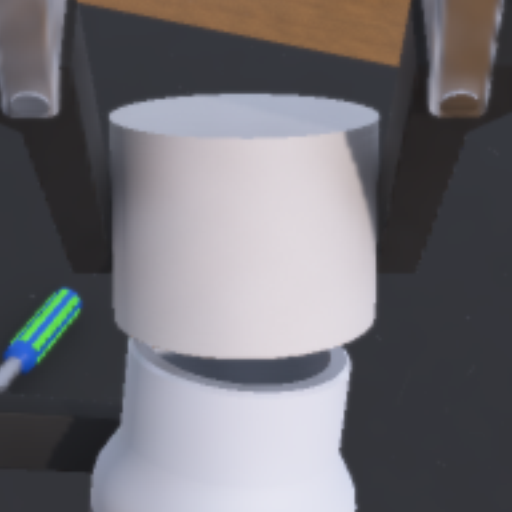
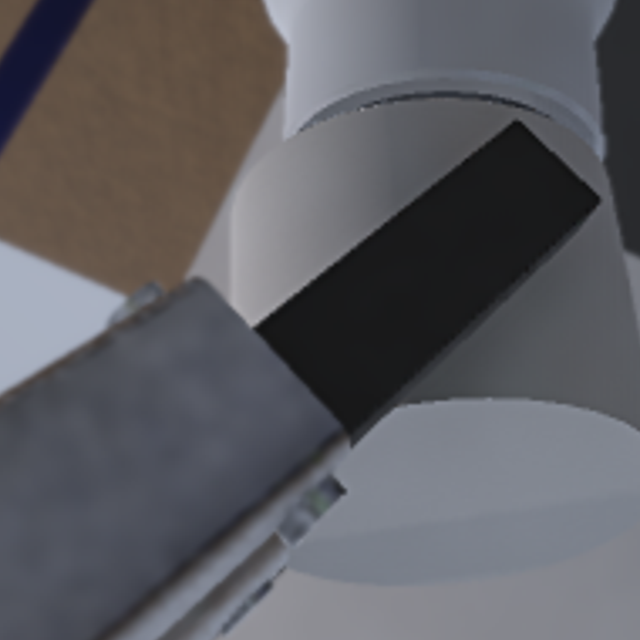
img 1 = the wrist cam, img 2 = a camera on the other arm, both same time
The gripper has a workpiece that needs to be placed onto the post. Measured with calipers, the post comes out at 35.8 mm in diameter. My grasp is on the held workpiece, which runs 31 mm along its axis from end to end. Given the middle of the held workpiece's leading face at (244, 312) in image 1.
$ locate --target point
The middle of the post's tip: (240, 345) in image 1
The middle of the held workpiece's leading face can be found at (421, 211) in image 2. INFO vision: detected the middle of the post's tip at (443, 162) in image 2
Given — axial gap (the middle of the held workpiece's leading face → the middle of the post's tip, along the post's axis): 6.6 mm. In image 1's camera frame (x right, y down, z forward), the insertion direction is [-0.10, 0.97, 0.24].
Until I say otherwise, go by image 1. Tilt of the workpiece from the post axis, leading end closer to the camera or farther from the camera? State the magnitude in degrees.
2 degrees closer
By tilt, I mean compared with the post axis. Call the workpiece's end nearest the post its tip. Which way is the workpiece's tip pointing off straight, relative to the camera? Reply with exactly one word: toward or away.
toward
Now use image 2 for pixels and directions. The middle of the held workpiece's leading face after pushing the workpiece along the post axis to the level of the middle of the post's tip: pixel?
(421, 157)
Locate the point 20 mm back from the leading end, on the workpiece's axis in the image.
(438, 386)
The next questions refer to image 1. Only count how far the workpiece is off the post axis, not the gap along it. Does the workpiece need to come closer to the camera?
No.
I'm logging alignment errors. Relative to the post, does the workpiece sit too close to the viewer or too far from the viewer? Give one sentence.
It sits too close to the viewer.
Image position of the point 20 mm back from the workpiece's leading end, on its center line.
(244, 187)
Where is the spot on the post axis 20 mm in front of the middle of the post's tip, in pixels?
(253, 226)
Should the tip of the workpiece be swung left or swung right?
It should be swung left.
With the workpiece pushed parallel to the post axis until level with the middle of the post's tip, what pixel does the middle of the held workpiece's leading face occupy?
(239, 351)
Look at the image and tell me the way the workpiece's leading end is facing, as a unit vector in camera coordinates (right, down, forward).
[0.00, 0.98, 0.20]
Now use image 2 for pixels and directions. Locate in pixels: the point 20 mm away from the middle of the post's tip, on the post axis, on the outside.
(446, 334)
